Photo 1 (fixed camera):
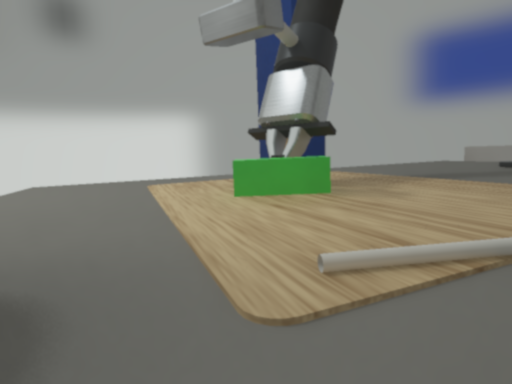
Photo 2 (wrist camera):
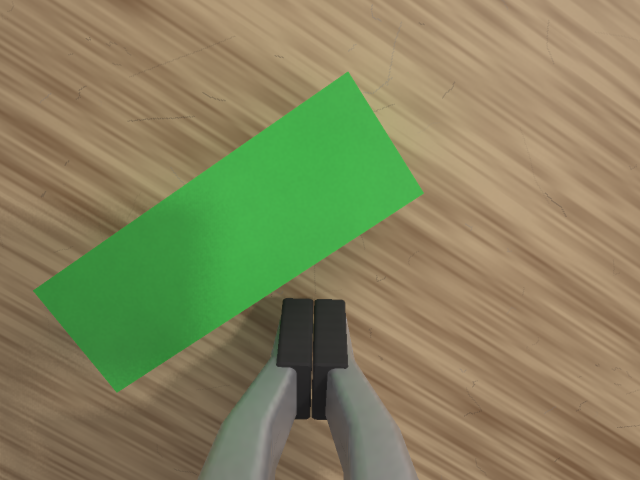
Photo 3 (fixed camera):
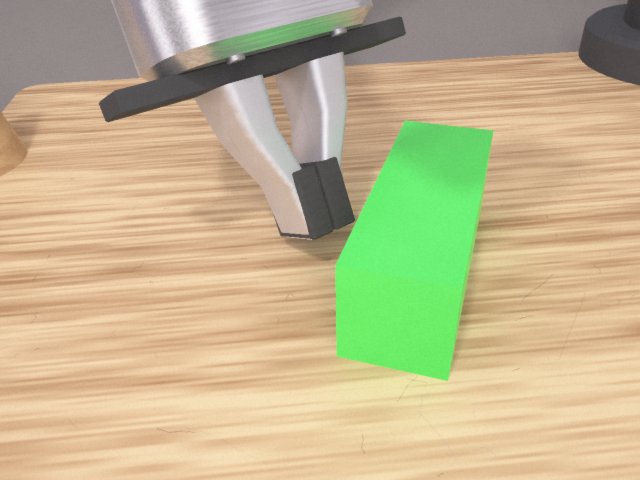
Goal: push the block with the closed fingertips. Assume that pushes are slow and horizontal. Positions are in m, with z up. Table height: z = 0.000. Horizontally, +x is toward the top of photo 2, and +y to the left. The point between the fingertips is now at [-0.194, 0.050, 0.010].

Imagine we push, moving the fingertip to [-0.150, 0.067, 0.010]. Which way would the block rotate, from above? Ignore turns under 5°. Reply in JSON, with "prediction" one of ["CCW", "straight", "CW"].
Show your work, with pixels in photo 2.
The push goes from [313, 327] to [245, 165].
In photo 2, it goes mostly up.
The center of mass is at [237, 230]. Projected to the push's height, it's at [240, 226].
The push's line passes right of the center of mass.
Pushing up, right of the center of mass, turns it counterclockwise.
Answer: {"prediction": "CCW"}

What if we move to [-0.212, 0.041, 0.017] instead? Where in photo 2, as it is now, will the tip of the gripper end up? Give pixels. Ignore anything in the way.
[348, 403]
